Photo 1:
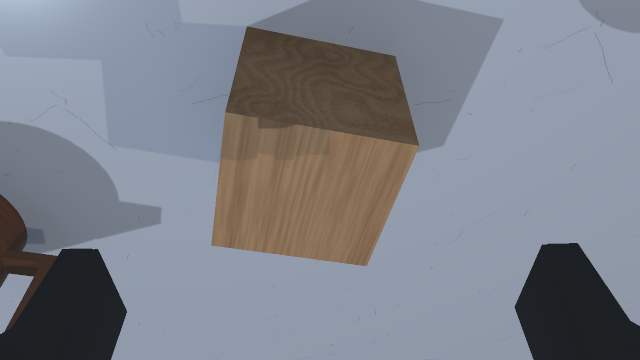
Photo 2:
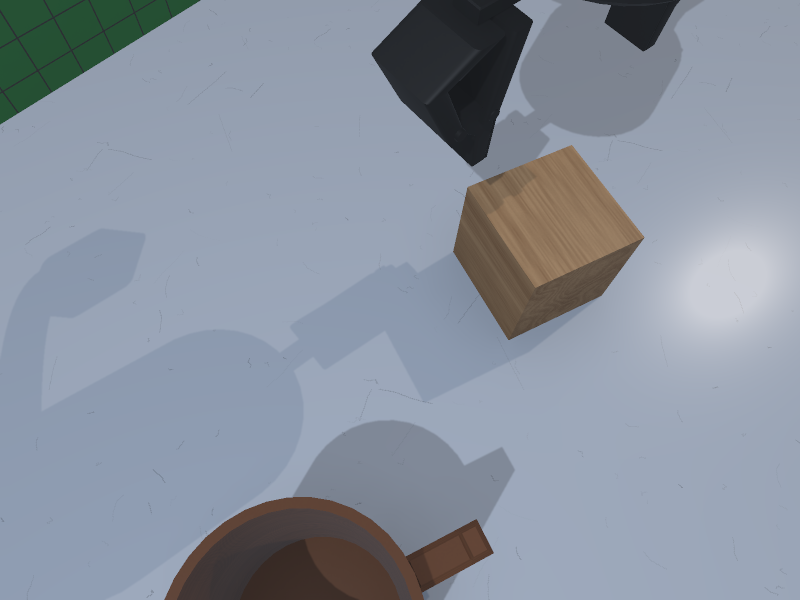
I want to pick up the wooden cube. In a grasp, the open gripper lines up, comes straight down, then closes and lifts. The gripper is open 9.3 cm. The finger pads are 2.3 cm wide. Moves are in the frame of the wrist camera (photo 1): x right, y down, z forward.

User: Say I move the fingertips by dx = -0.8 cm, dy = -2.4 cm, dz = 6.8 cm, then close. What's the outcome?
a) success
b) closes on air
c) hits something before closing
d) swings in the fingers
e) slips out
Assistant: a

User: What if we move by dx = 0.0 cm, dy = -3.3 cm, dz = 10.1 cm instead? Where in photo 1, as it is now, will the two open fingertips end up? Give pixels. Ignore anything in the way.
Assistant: (213, 155) and (427, 153)

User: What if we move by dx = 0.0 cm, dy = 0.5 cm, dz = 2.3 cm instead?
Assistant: (149, 280) and (491, 277)

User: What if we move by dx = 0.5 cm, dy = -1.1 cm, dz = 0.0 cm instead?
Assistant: (135, 234) and (548, 229)

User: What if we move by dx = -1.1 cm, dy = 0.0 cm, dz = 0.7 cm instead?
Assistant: (79, 277) and (468, 272)

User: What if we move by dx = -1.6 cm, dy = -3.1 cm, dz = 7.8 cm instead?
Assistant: (158, 157) and (400, 155)
